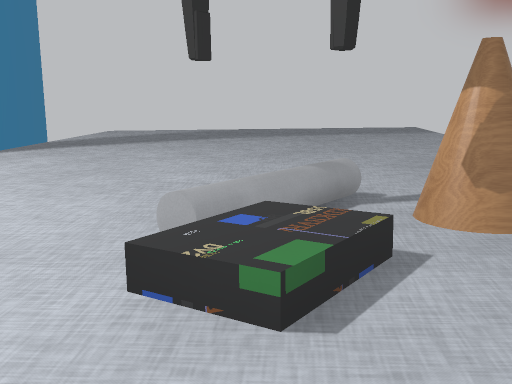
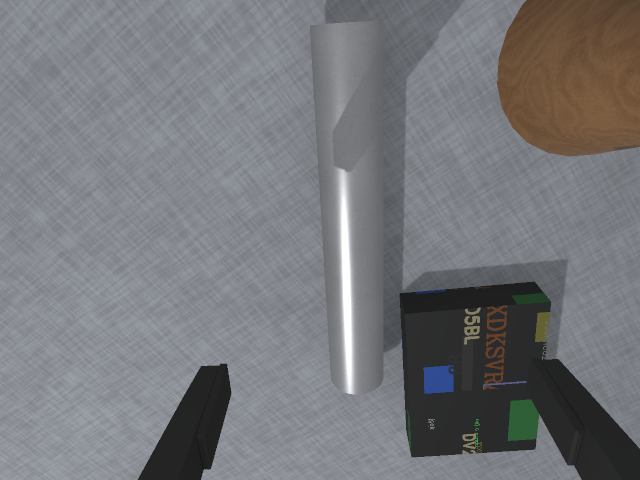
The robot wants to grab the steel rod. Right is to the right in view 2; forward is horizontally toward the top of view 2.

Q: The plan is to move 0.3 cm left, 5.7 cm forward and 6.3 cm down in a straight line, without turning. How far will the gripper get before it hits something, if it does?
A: All the way
